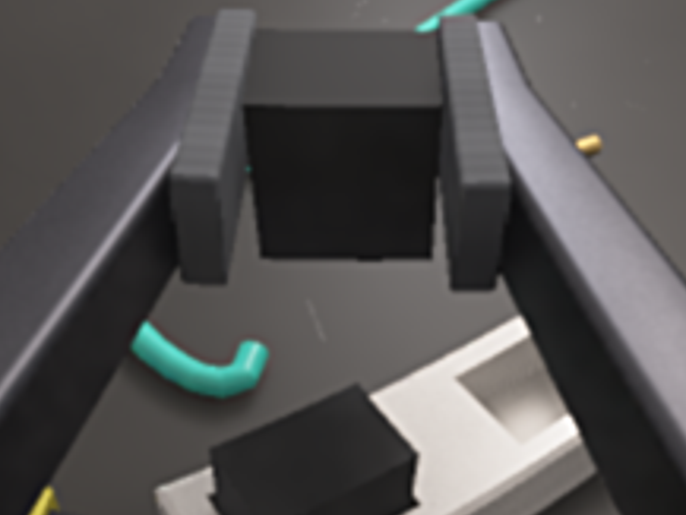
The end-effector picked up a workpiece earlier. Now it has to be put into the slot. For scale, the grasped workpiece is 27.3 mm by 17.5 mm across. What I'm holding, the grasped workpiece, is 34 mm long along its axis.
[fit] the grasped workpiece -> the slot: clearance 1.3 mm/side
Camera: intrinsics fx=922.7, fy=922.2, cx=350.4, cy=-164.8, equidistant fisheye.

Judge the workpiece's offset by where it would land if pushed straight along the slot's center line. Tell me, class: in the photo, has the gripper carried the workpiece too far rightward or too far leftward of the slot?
It has carried it too far leftward.
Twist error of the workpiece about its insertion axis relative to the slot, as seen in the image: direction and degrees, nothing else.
clockwise 34°
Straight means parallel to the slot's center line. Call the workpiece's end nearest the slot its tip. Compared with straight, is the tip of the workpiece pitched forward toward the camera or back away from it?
The tip is pitched back away from the camera.
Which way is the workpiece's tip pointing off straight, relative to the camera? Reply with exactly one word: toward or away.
away
